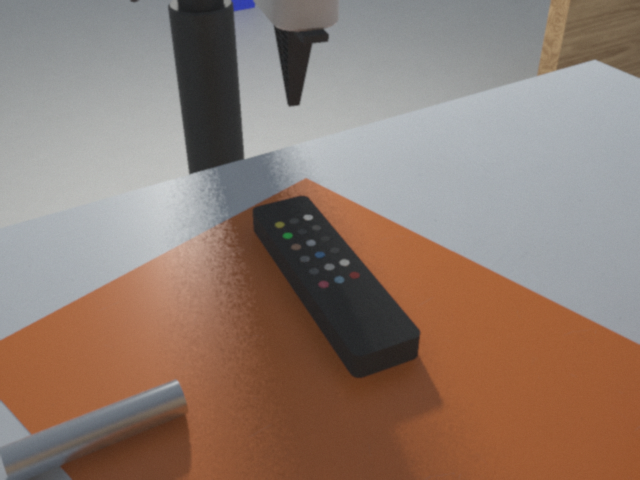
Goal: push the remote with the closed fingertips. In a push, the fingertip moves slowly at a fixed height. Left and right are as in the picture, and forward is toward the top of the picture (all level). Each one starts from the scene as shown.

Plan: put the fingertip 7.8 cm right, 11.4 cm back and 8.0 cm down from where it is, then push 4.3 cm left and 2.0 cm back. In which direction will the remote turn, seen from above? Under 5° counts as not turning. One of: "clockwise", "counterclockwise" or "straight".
clockwise

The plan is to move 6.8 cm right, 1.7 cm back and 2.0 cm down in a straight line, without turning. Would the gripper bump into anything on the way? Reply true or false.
false

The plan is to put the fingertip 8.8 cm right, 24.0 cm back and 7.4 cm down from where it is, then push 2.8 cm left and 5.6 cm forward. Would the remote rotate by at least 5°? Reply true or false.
false

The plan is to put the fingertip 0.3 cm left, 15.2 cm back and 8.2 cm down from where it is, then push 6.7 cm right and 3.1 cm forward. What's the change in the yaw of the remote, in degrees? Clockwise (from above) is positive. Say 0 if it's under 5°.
-35

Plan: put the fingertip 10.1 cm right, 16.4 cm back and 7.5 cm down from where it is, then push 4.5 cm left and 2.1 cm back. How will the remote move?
It slides, and turns clockwise by about 15° (seen from above).

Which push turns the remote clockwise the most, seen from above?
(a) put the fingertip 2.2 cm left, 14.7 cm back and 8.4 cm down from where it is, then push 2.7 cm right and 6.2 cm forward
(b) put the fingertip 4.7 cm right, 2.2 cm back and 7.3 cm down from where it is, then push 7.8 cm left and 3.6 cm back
(a)

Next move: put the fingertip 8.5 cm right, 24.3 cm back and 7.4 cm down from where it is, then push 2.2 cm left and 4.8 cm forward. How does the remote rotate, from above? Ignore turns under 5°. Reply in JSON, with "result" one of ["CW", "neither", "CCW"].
{"result": "neither"}

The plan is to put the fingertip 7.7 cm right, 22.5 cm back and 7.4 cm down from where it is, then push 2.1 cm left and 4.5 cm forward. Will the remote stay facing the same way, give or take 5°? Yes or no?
Yes

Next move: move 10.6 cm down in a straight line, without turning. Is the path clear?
No.

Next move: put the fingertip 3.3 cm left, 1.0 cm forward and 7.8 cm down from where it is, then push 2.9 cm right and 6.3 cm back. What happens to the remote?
It slides along with almost no turn.
